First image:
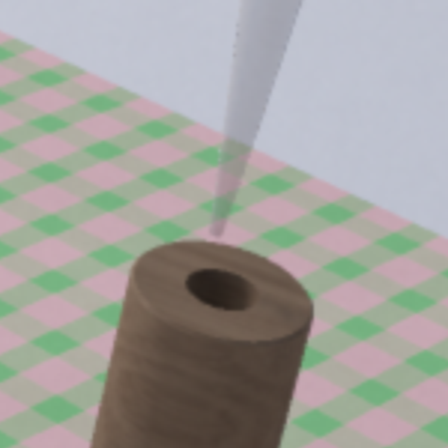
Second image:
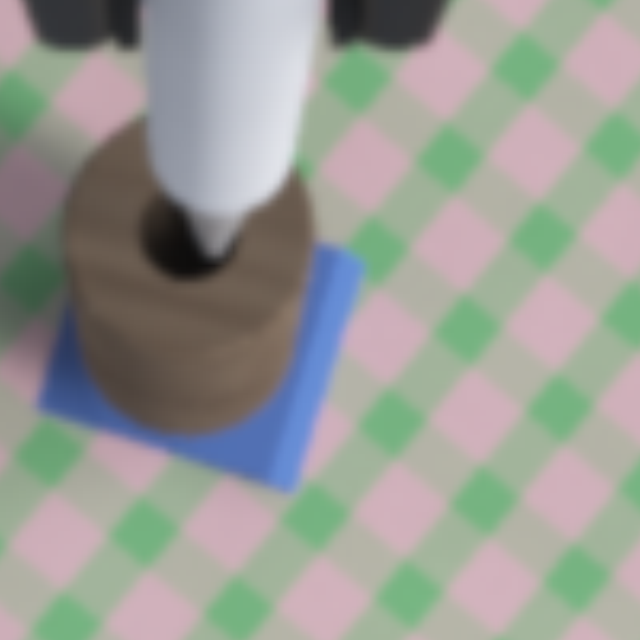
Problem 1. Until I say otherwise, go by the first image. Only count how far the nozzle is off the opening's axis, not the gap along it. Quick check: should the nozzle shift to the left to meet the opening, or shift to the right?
It should shift to the right.

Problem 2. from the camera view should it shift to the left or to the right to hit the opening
to the right

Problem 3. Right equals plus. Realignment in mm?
2 mm

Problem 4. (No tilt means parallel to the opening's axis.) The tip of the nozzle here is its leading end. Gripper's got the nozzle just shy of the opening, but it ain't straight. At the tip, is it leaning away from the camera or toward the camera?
Toward

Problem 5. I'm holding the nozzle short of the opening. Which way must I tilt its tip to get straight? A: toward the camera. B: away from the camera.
B

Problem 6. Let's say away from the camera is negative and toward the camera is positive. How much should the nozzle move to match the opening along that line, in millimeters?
+2 mm

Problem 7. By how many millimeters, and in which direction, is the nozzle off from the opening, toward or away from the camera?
2 mm away from the camera

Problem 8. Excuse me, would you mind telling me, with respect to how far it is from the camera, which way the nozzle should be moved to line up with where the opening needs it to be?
Nearer the camera
